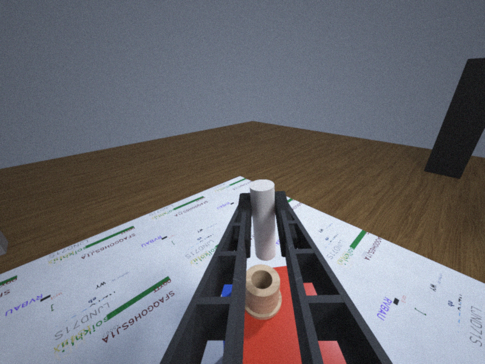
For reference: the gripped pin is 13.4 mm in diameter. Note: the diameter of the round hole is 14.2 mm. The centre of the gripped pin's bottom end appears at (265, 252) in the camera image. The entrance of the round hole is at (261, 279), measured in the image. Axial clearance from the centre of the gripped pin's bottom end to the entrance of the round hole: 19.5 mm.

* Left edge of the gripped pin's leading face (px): (255, 252)
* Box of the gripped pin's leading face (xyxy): [255, 244, 276, 260]
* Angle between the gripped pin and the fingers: 90°
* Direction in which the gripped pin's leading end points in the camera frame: [0.08, 0.90, 0.43]

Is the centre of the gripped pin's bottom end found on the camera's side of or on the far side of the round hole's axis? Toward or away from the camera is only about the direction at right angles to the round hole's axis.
Far side
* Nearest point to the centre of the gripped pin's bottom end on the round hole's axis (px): (262, 257)
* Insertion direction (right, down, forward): [0.02, 0.90, 0.43]
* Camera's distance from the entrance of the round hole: 15.0 cm

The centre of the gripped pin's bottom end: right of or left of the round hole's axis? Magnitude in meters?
Right, 0.0022 m

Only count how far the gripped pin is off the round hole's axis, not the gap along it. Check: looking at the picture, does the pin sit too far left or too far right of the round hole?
Too far right
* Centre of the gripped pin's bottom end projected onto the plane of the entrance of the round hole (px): (265, 273)
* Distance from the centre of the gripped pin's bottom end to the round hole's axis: 0.0049 m
